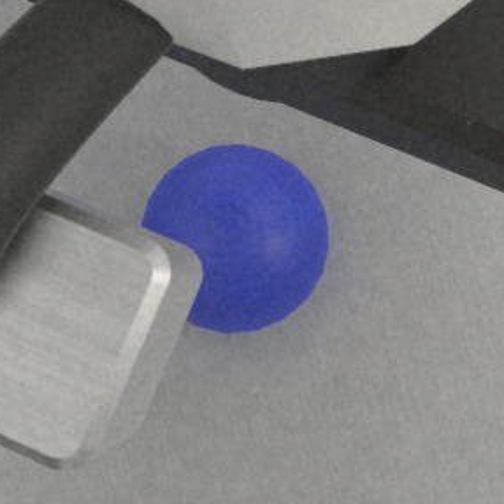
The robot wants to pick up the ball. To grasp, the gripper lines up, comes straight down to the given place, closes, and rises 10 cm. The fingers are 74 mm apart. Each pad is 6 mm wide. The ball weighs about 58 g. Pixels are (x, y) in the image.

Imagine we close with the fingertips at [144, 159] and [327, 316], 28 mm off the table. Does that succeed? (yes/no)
yes
